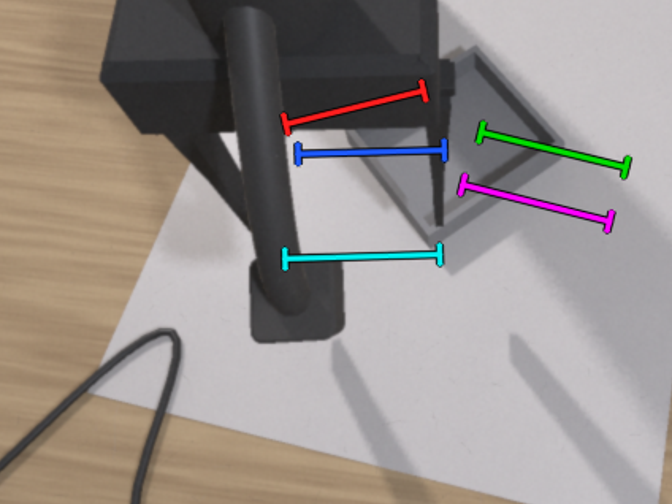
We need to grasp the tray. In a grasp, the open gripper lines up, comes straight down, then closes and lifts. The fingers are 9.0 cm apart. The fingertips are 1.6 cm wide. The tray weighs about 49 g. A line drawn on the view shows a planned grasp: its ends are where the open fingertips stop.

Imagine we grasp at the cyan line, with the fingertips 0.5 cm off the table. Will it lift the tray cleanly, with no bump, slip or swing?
No.
